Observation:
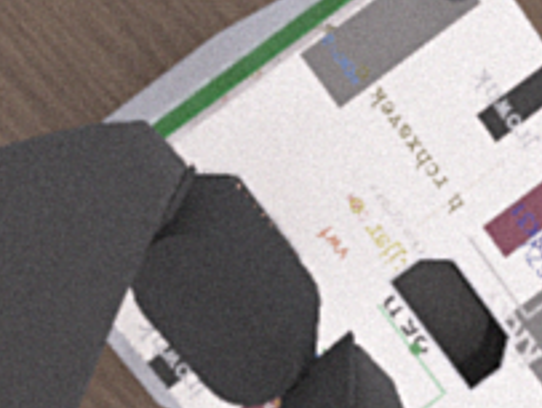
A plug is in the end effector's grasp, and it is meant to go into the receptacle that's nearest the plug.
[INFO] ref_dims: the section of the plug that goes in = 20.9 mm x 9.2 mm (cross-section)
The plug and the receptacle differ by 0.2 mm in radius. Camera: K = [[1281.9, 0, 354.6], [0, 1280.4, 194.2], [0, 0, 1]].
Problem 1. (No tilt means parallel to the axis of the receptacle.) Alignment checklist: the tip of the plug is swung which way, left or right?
right

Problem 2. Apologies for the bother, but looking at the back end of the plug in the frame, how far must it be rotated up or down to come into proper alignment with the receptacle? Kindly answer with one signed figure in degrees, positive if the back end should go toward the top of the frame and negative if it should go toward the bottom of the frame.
+6°

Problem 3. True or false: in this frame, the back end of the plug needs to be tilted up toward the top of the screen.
True

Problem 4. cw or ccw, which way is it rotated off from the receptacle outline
ccw
